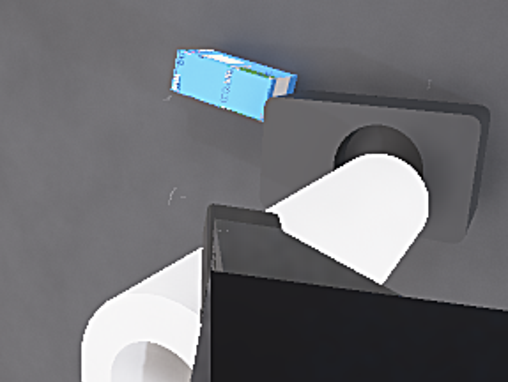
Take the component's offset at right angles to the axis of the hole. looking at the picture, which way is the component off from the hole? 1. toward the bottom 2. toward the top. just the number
1
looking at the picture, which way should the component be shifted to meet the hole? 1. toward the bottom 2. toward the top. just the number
2
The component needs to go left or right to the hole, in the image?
Left
